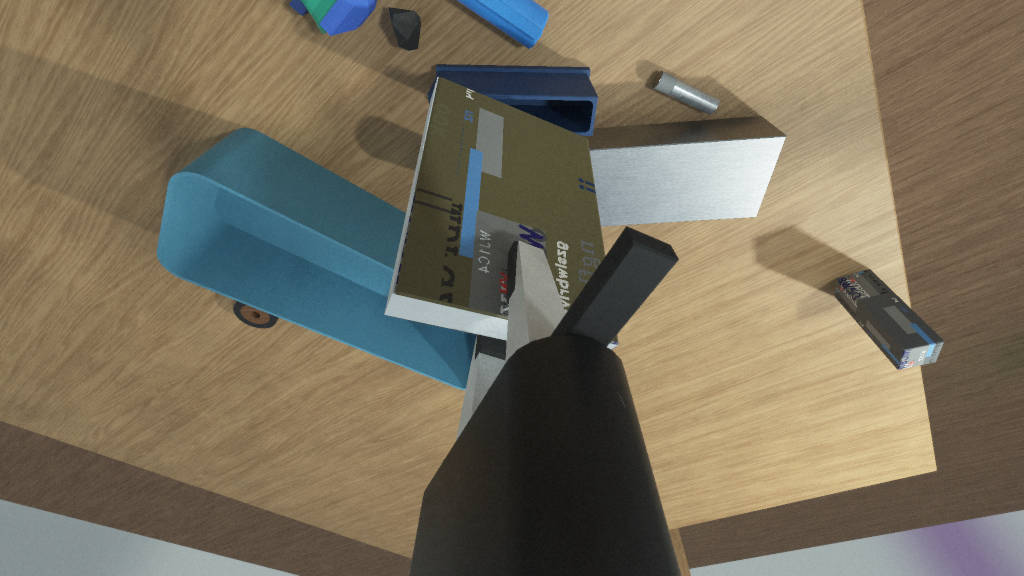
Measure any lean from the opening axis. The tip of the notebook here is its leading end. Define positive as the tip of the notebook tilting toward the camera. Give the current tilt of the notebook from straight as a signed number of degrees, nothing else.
14
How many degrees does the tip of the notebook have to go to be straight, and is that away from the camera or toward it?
14°, away from the camera
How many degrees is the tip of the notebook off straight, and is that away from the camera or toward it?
14°, toward the camera
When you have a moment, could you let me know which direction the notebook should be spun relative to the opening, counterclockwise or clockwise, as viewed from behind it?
Counterclockwise
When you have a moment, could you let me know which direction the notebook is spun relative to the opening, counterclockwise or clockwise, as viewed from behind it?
Clockwise
